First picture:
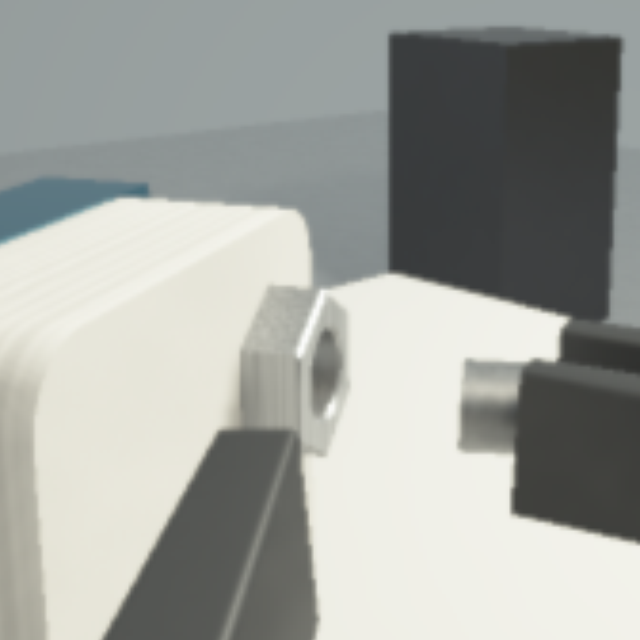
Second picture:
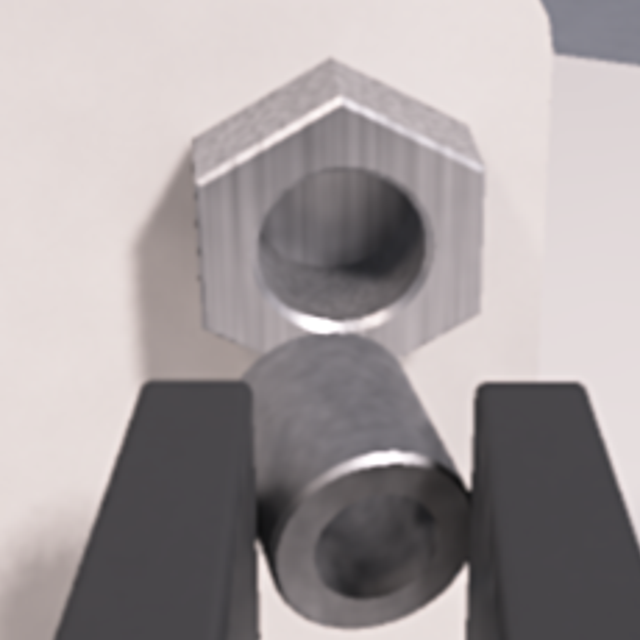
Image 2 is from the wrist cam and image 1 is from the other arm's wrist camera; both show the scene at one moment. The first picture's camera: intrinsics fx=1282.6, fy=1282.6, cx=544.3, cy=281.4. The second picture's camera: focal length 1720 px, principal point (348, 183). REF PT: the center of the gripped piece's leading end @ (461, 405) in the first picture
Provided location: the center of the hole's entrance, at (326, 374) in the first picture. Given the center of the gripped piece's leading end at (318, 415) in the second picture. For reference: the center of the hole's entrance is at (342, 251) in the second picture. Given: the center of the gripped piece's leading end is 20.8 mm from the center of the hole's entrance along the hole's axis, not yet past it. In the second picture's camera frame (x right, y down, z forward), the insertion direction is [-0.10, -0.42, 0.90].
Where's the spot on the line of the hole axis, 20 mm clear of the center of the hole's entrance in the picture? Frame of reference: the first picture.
(462, 386)
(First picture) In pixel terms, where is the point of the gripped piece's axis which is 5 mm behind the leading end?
(497, 407)
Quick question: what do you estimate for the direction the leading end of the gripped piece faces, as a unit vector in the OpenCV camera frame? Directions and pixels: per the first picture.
[-1.00, -0.06, -0.02]
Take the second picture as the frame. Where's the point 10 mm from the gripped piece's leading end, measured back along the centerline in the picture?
(358, 505)
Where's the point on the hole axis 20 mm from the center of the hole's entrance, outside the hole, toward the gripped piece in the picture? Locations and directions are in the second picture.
(371, 388)
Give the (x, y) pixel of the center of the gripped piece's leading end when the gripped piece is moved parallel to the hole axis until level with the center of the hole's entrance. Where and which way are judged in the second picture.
(295, 270)
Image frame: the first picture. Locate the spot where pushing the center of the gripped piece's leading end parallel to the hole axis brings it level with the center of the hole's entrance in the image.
(318, 392)
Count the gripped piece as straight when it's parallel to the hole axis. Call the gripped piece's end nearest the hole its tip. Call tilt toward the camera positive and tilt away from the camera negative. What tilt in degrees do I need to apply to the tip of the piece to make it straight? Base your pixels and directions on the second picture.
-3°
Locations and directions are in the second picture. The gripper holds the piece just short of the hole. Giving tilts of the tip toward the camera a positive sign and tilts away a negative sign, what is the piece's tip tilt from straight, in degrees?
+3°
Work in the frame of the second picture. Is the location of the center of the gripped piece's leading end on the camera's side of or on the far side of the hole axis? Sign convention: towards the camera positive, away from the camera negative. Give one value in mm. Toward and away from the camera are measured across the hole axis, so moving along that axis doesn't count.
-1
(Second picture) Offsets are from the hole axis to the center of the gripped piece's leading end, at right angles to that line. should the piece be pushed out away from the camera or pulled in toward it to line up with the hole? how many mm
pulled in toward the camera, 1 mm
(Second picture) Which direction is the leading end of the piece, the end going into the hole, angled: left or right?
left
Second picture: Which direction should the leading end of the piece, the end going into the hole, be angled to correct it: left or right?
right
